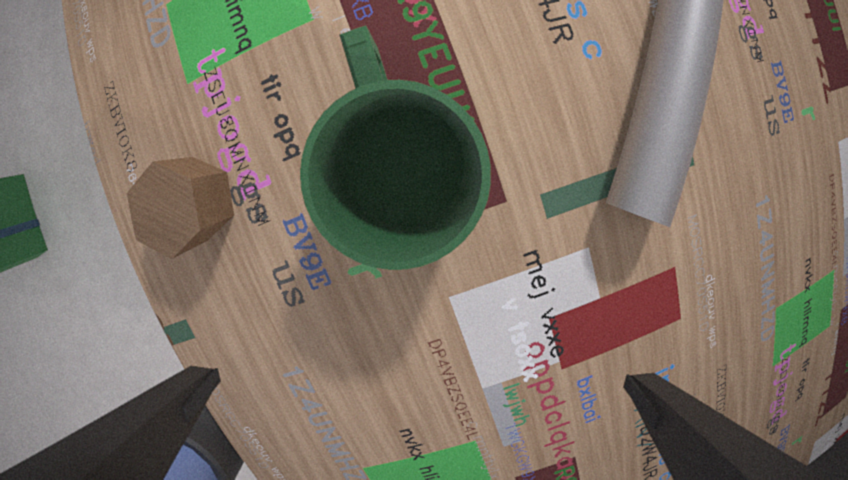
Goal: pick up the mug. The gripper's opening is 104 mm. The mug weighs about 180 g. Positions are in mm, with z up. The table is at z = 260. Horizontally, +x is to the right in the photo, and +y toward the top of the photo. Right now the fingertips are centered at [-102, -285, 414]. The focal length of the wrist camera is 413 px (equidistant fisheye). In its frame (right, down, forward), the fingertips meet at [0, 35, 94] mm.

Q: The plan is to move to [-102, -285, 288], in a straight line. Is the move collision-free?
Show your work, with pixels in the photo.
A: Path of the gripper's tip: [421, 389] to [424, 251]
Height above the table: 154 mm to 28 mm
Nothing is in the way.
Answer: Yes.
